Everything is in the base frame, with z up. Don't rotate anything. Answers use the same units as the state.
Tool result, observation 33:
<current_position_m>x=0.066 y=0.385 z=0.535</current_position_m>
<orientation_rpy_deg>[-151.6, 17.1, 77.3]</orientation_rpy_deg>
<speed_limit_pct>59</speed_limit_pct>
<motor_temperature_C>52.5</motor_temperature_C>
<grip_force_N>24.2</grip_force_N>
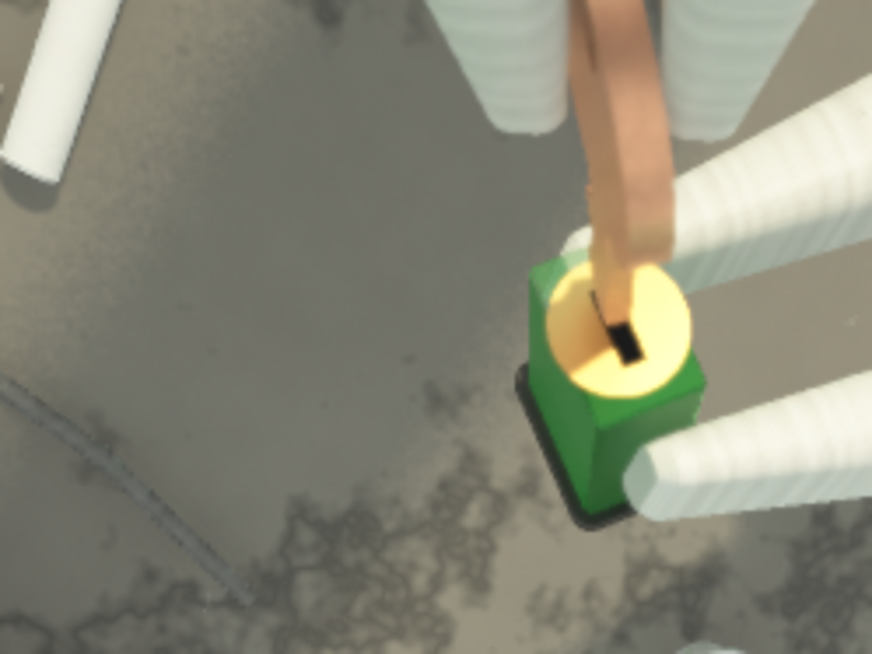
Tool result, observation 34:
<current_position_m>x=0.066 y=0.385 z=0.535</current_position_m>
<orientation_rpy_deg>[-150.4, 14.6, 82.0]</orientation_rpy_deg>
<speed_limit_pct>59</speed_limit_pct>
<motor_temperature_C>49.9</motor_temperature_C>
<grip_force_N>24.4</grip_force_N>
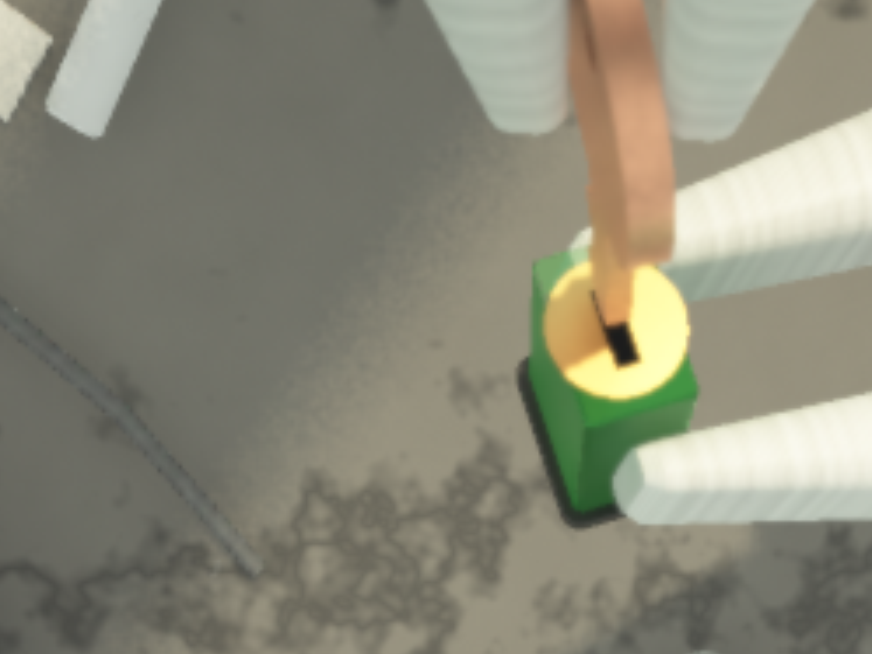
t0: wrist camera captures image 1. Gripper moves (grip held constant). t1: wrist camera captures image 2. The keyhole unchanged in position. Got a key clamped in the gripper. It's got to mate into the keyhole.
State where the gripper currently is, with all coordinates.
x=0.066 y=0.385 z=0.535

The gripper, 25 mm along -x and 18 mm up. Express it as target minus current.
x=-0.025 y=0.000 z=0.018

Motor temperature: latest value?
49.9 C
